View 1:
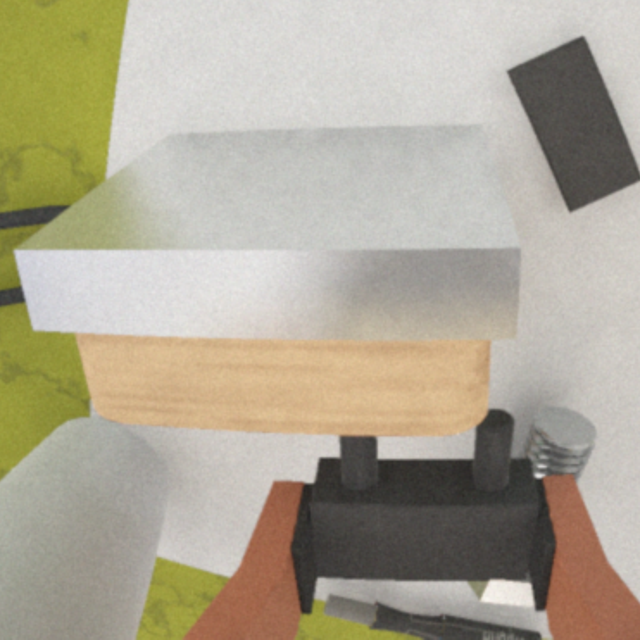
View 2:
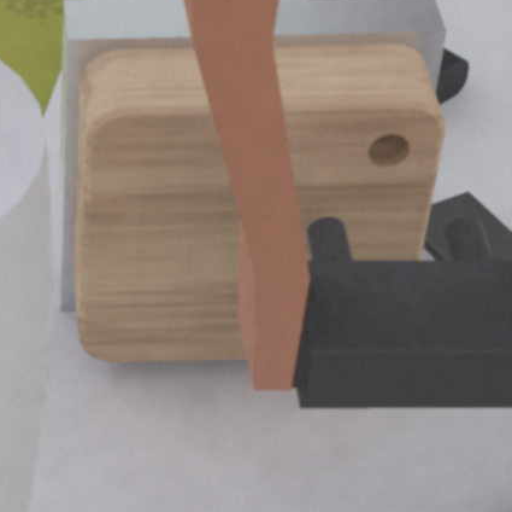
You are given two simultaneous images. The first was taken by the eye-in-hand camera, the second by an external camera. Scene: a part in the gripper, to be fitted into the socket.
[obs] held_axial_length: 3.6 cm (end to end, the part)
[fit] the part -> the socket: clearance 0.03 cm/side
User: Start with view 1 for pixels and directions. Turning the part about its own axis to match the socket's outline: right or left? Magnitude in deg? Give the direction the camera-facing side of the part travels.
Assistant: 0.9 deg left
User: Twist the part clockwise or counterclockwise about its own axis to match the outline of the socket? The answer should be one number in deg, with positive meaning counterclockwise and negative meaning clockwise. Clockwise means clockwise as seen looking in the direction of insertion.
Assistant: 0.9
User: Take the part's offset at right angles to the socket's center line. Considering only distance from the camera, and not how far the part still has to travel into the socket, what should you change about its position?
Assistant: Move it closer to the camera
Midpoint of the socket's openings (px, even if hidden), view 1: (346, 400)
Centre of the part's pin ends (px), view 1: (426, 418)
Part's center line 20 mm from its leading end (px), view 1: (424, 501)
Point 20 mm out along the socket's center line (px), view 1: (353, 495)
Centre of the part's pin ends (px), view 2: (394, 228)
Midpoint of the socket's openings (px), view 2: (320, 152)
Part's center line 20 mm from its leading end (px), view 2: (414, 309)
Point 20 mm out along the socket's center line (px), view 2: (339, 227)
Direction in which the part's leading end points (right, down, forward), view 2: [-0.01, -0.68, 0.73]
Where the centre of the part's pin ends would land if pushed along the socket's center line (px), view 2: (383, 191)
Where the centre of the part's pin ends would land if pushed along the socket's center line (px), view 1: (426, 368)
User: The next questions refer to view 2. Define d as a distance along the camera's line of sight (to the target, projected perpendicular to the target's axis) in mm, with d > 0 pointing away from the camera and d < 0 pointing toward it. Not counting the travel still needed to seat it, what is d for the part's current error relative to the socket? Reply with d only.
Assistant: 12.5
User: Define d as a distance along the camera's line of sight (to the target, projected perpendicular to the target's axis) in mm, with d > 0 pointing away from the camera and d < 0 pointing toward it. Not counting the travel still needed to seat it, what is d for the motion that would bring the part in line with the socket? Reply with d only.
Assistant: -12.5
